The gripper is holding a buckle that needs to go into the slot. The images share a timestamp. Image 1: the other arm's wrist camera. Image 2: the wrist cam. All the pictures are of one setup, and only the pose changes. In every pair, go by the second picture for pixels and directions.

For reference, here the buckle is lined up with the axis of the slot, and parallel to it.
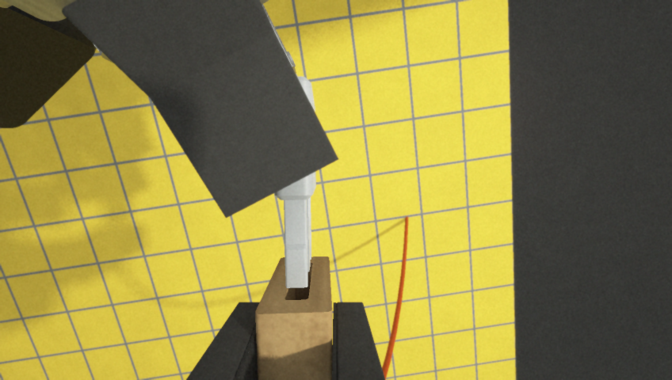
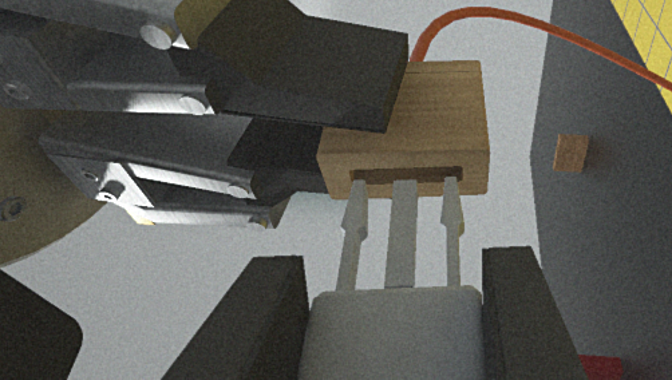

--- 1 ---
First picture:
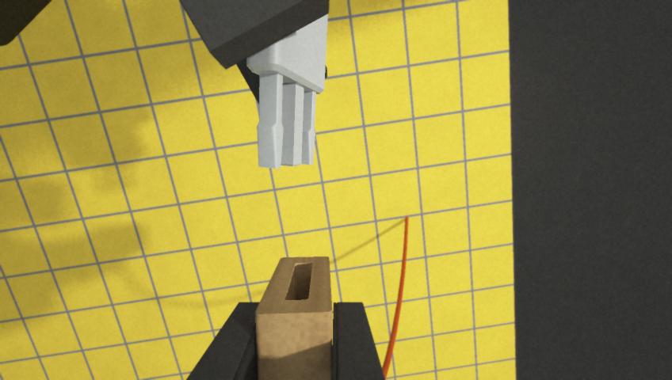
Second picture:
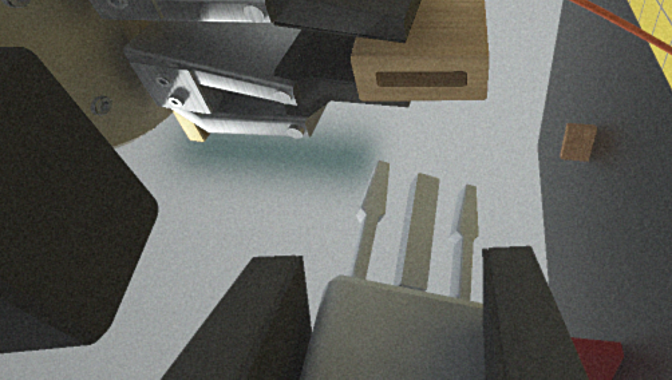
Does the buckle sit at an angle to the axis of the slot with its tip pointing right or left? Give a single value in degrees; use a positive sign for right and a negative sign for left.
4
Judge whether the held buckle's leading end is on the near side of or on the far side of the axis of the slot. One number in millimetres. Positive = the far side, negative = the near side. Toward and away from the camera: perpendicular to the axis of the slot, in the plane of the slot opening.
-2.7
